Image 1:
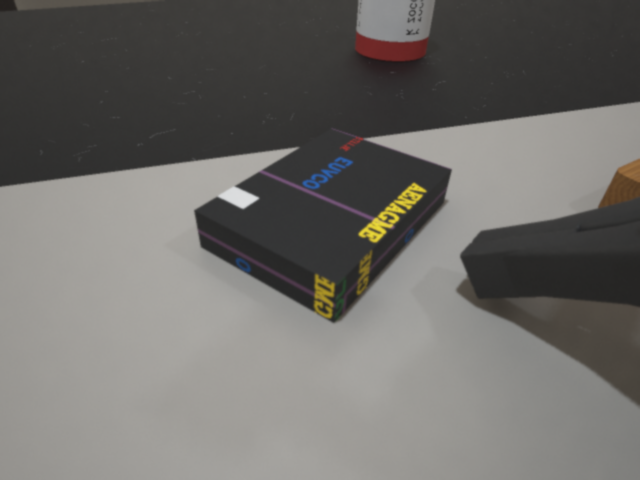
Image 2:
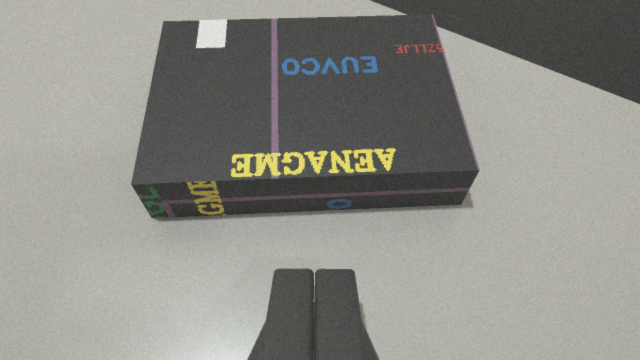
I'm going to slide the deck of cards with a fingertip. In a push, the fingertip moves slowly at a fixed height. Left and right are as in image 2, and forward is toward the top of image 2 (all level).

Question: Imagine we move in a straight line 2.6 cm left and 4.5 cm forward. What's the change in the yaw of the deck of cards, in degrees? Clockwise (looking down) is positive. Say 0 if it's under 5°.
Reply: 21
